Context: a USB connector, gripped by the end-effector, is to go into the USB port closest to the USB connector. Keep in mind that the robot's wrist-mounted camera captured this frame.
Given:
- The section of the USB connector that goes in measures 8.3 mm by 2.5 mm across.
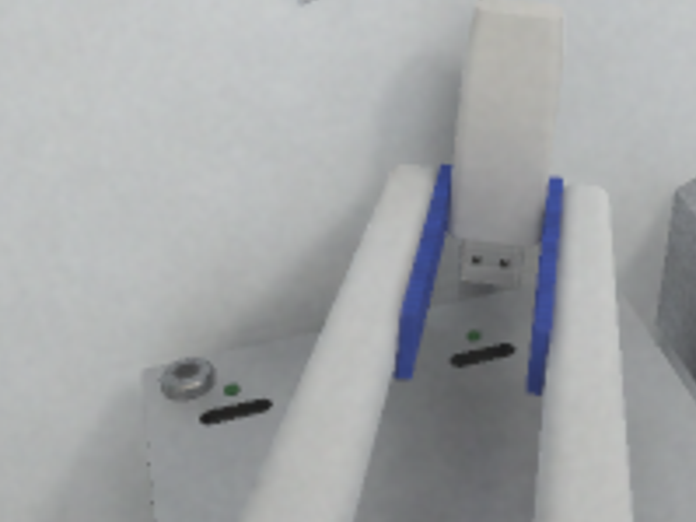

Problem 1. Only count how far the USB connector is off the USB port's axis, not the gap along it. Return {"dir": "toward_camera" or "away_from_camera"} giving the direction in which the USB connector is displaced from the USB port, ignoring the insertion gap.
{"dir": "away_from_camera"}

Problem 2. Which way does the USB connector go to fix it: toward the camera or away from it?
Toward the camera, 5 mm.

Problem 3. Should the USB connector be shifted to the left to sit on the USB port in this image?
Yes

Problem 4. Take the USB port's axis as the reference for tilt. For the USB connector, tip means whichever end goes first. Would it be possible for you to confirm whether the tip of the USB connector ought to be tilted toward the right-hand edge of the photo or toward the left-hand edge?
It ought to be tilted toward the right-hand edge.

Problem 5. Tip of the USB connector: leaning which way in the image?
Left

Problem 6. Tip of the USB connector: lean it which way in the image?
Right

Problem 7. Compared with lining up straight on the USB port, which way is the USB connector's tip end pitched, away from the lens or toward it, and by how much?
Toward the lens, 2.3°

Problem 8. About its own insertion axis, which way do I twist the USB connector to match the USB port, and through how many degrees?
Counterclockwise, through 20.5 degrees.

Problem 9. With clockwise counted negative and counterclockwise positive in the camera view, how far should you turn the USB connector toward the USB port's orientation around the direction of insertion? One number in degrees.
+20.5°
